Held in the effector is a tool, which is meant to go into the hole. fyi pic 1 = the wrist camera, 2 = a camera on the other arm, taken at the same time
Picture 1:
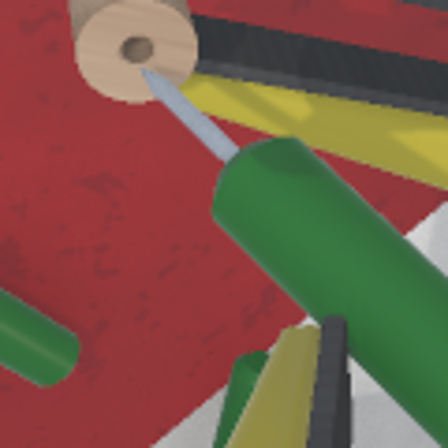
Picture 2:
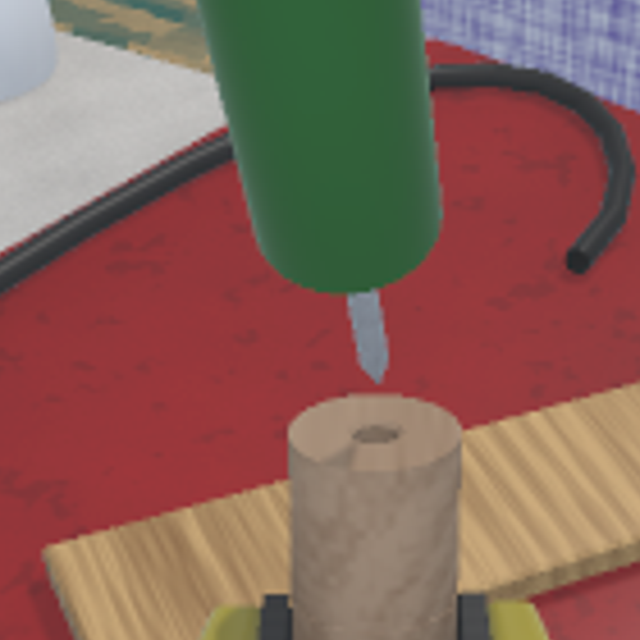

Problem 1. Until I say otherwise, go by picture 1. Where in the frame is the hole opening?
[138, 51]
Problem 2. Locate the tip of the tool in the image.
[141, 68]
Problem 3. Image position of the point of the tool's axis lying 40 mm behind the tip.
[425, 342]
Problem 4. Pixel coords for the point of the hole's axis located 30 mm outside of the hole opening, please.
[175, 230]
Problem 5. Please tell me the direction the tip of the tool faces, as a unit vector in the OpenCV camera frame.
[-0.72, -0.61, 0.34]
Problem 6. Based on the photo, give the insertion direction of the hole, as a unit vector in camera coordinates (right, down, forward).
[-0.35, -0.54, 0.77]
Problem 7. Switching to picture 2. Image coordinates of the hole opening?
[375, 431]
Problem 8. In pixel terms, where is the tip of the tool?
[378, 382]
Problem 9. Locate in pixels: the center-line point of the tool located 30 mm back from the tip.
[322, 70]
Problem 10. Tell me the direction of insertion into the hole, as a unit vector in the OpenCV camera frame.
[-0.05, 0.91, 0.41]
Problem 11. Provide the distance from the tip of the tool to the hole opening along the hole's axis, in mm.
3.6 mm
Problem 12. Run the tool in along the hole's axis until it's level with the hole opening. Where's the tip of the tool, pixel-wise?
[377, 430]
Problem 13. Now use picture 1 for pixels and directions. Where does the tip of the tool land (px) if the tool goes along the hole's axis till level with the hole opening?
[137, 50]
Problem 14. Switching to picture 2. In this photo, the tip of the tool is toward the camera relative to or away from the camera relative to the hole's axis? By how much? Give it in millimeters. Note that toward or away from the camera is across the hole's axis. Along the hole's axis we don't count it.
away, 0.1 mm
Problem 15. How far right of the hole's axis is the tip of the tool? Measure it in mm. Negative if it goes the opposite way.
0.1
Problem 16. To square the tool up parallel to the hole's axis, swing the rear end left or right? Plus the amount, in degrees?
right, 6°
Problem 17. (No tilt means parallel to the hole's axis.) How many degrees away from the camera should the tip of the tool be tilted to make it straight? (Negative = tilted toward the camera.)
-33°
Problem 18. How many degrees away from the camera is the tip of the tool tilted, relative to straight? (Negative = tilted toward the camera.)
33°
